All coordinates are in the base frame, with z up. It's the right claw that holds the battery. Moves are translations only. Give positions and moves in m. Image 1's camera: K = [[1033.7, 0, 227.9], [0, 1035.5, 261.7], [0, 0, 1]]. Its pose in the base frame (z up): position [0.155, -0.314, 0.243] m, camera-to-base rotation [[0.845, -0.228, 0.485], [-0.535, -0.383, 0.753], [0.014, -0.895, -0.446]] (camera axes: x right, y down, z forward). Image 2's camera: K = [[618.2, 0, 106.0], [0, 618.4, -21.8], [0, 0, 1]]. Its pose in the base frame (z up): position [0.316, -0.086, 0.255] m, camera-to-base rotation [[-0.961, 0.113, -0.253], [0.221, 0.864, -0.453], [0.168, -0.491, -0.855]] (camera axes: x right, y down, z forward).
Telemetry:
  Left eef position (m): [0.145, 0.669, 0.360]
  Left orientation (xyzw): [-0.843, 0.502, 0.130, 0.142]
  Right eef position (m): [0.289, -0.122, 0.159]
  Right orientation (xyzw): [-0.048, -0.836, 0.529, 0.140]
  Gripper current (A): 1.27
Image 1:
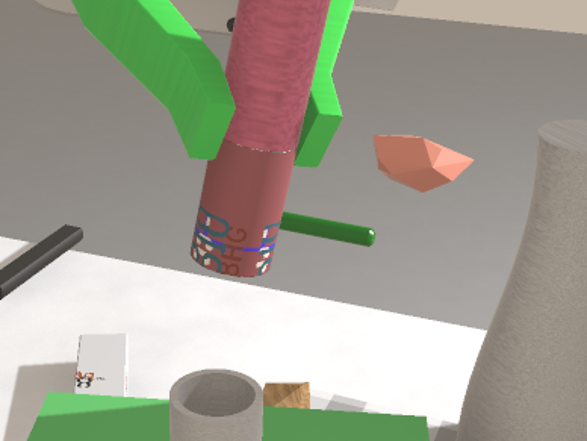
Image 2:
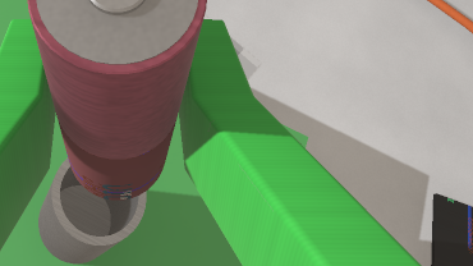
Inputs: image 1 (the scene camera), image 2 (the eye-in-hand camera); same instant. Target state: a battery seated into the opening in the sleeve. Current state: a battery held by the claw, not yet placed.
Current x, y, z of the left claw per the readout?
[0.145, 0.669, 0.360]
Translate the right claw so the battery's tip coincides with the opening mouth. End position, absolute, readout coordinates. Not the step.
[0.287, -0.120, 0.118]
